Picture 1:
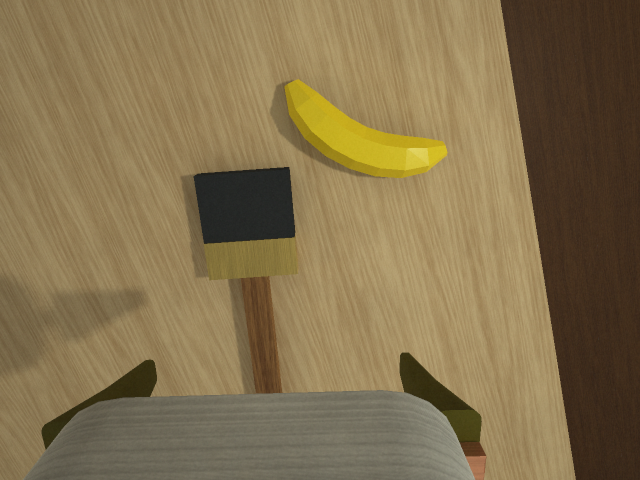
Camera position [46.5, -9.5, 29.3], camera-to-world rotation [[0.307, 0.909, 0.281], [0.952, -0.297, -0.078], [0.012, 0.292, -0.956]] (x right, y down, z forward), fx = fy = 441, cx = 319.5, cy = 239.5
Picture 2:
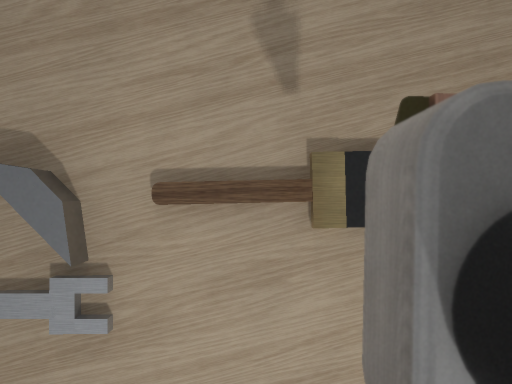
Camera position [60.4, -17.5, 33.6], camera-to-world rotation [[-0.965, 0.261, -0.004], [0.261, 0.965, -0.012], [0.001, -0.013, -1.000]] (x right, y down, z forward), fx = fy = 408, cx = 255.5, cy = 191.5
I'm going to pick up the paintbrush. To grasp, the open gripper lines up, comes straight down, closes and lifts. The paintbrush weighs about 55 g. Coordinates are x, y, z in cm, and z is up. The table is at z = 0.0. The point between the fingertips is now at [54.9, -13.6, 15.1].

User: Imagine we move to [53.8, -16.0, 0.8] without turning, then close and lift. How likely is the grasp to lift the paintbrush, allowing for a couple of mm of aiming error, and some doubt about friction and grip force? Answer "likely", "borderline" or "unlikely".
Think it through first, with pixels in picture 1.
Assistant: Open fingertips: [188, 245] and [322, 241]
Their height above the table: 0.8 cm
Way in: clear.
The fingers overlap it by 0.5 cm from their tips.
Width at the pads: 6.0 cm
Once gripped, the pads press on it head-on.
Weight: about 55 g
Center of mass: [255, 275], 2.6 cm horizontally from the middle of where it's gripped
The pads can hold that.
Answer: likely

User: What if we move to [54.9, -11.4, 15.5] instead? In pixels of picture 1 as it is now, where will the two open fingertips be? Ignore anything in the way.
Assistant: [208, 361] and [461, 353]

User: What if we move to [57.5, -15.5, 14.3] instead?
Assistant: [146, 425] and [368, 419]

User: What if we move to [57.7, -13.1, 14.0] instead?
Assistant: [202, 408] and [423, 402]

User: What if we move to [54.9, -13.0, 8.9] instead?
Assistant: [208, 297] and [387, 292]

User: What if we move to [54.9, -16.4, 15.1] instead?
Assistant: [86, 390] and [327, 383]

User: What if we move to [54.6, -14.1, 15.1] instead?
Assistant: [138, 366] and [383, 359]

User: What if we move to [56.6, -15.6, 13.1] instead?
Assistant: [145, 389] and [356, 383]

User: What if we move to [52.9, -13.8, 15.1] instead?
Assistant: [127, 327] and [380, 320]
